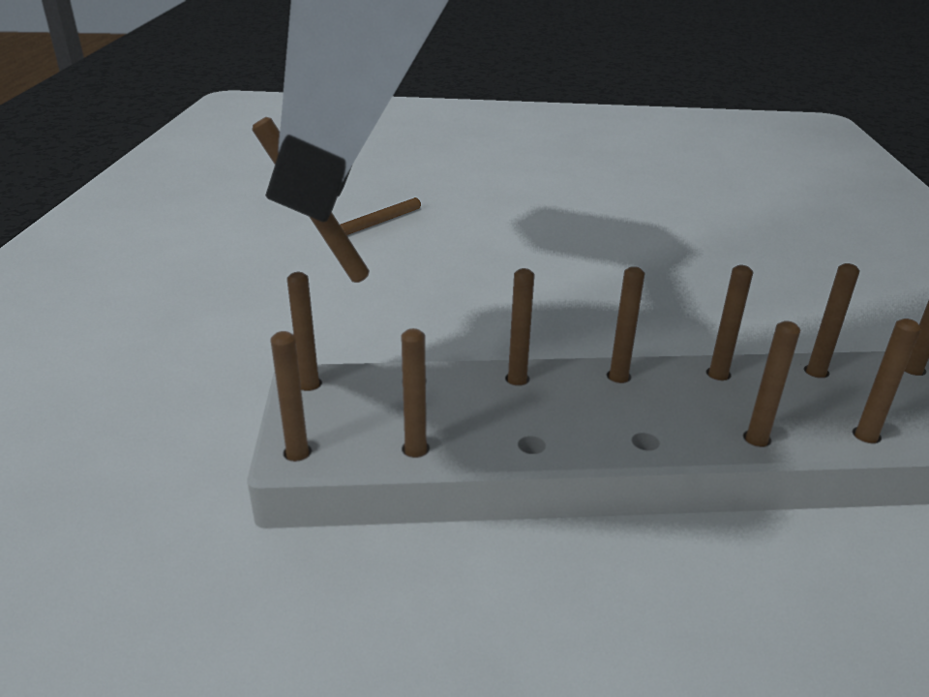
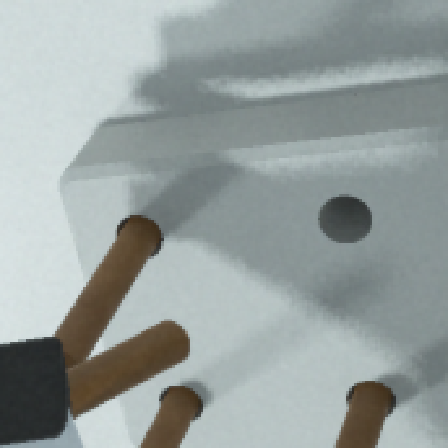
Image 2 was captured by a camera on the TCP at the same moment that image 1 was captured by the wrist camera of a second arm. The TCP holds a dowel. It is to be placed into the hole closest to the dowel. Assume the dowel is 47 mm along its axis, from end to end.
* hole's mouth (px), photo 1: (414, 381)
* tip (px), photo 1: (362, 278)
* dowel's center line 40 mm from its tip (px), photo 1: (276, 147)
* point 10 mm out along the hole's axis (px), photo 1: (413, 352)
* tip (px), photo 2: (179, 337)
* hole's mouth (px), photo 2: (345, 220)
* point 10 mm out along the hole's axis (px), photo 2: (329, 257)
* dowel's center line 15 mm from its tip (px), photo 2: (86, 386)
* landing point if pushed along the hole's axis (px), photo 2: (247, 212)
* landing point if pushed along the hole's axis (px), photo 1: (368, 377)

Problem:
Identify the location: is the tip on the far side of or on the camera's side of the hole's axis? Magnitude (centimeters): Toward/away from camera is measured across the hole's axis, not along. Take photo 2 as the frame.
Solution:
far side, 0.49 cm

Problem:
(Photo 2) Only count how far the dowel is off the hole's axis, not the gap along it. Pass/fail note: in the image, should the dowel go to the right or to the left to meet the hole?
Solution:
To the right

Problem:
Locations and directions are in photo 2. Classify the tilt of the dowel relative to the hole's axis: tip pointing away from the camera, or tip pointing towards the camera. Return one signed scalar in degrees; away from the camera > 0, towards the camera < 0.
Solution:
-10

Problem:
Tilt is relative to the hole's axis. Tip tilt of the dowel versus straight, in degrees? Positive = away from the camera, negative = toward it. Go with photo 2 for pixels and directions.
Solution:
-10°

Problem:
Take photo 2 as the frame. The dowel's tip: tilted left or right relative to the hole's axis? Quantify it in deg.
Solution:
right, 29°

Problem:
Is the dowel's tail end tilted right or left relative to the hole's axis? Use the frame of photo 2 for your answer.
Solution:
left
